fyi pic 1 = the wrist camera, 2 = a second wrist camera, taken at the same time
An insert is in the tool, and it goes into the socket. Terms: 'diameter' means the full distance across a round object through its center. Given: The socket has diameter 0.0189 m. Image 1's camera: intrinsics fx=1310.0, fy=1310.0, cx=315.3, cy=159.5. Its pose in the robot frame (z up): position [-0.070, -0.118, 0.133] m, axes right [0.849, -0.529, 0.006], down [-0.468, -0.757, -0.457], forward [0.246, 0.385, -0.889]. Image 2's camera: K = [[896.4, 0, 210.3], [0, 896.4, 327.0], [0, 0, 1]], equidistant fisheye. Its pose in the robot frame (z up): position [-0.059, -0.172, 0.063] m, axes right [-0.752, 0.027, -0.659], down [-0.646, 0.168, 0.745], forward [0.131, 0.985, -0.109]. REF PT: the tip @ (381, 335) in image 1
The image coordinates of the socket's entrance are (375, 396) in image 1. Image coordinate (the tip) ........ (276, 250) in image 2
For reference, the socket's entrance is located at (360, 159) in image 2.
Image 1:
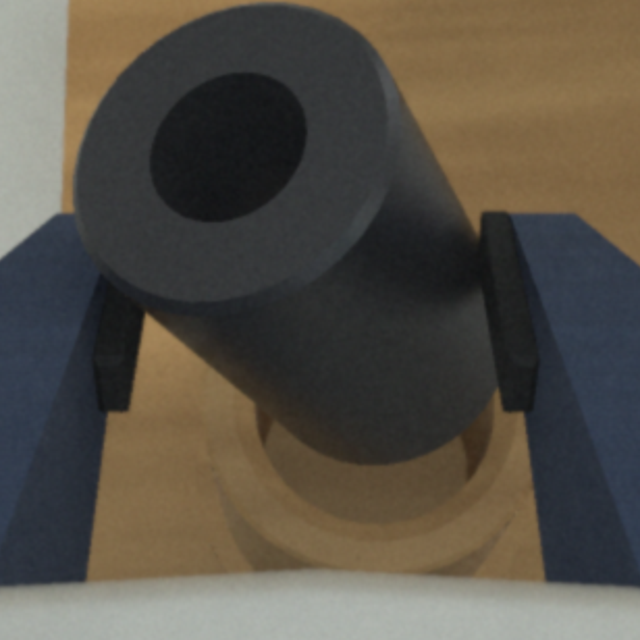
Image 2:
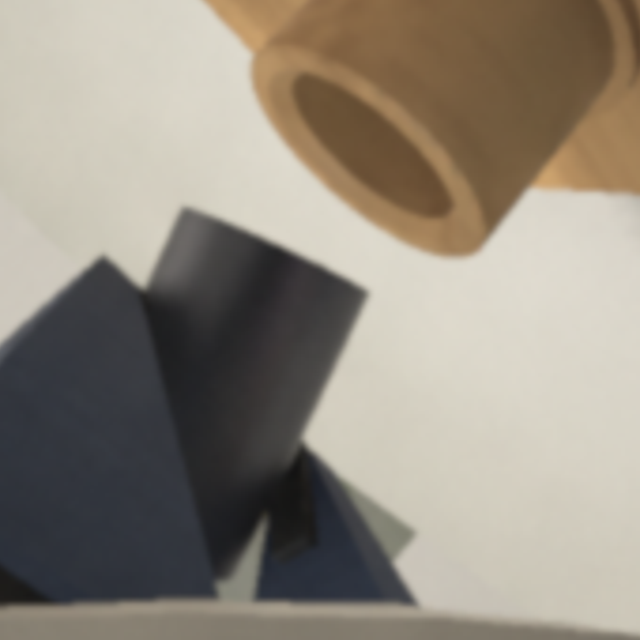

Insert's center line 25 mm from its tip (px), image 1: (253, 177)
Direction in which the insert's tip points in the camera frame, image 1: [0.32, 0.45, 0.83]
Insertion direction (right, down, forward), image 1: [-0.01, 0.46, 0.89]
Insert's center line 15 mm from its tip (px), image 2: (205, 401)
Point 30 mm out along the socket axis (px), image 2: (139, 408)
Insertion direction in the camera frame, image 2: [0.66, -0.74, 0.11]
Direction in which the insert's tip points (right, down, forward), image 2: [0.42, -0.91, -0.05]
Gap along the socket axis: 11.5 mm
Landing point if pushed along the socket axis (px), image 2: (355, 159)
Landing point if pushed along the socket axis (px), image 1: (374, 384)
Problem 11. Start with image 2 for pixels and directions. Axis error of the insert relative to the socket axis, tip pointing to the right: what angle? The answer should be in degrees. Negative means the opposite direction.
-17
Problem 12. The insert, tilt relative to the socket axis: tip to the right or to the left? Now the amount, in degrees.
Left, 17°
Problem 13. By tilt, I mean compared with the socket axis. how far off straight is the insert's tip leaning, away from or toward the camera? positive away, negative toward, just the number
-9°
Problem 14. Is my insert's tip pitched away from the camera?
No.
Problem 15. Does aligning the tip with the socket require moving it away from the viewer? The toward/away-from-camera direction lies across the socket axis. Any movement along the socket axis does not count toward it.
No
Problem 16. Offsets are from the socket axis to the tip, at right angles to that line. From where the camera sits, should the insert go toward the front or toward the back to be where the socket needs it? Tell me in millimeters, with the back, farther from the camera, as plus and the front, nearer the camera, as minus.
-0.9 mm
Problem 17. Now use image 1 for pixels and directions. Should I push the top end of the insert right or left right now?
Right
